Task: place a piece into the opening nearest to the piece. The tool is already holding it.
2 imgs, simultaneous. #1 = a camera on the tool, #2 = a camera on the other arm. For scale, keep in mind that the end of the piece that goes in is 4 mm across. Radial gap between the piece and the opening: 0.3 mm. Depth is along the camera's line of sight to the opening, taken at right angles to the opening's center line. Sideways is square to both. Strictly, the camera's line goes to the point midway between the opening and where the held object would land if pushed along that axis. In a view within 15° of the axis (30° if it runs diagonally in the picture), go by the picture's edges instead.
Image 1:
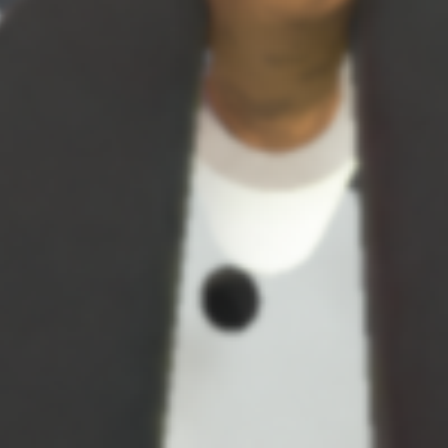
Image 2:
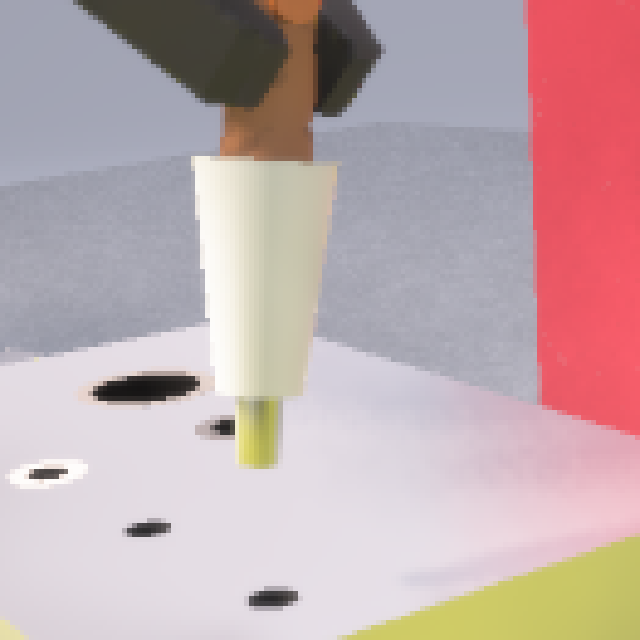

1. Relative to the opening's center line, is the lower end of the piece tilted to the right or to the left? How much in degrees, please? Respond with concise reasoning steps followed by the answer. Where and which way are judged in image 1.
Lower end at [263, 244]
30 mm back along its center line: [277, 44]
If it were straight, that would be at [374, 54]
The difference has a component of 88.6 px to the left
At about 19.22 px/mm, that's 88.6 / 19.22 = 4.6 mm
Its top leans asin(4.6 / 30) = 9° that way, so its lower end points to the right
Answer: 9° right

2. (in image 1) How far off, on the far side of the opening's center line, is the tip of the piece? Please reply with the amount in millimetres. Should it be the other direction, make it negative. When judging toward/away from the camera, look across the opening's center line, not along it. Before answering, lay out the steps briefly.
Image 1: lower end at [263, 244], opening at [230, 298]
Image 2: lower end at [258, 464], opening at [272, 598]
Let g be the gap along the axis, d the offset away from image 1's camera, and s the offset to the right in image 1
s ≈ 0.1 mm
In image 1 it looks 3.9 mm out along the axis: 0.33 g + 0.94 d = 3.9
In image 2 it looks 11.3 mm out along the axis: 0.92 g - 0.37 d - 0.12 s = 11.3
Solving: g = 12.2 mm, d = -0.1 mm
Answer: -0.1

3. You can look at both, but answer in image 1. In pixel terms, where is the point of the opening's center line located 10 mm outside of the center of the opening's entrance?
[257, 251]

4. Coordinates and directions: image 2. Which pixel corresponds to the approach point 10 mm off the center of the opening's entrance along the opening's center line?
[262, 489]

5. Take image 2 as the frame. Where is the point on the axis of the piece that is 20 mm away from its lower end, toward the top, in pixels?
[264, 223]

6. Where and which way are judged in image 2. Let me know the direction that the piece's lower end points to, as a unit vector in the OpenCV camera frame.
[-0.05, 0.98, 0.18]

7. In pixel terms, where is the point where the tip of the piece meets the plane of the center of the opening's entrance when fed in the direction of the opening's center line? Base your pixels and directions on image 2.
[271, 597]

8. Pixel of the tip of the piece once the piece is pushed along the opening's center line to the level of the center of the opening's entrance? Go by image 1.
[229, 302]

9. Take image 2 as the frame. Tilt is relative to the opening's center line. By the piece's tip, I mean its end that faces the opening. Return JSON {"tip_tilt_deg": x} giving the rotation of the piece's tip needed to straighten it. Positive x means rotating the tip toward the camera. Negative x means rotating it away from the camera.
{"tip_tilt_deg": -7}

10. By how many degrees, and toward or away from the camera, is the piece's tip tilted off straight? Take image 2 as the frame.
7 degrees, toward the camera.
